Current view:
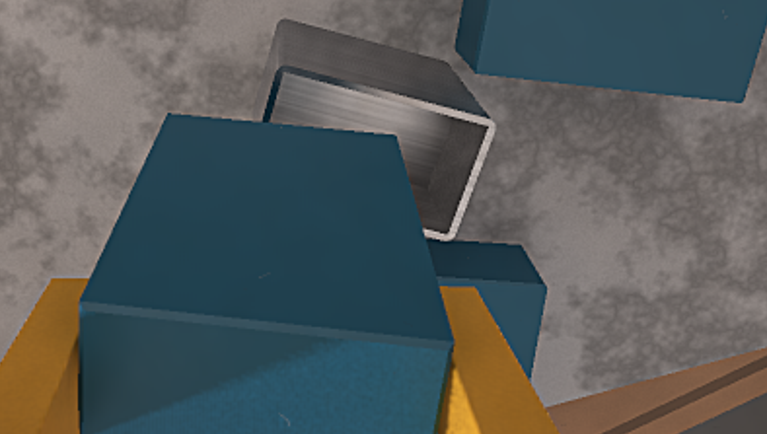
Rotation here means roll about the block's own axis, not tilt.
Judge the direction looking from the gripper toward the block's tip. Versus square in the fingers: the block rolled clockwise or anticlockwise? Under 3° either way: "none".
clockwise

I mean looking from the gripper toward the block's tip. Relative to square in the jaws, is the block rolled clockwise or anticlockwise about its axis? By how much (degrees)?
4° clockwise

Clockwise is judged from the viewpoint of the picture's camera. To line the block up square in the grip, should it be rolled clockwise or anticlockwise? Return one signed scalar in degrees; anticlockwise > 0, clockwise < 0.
4
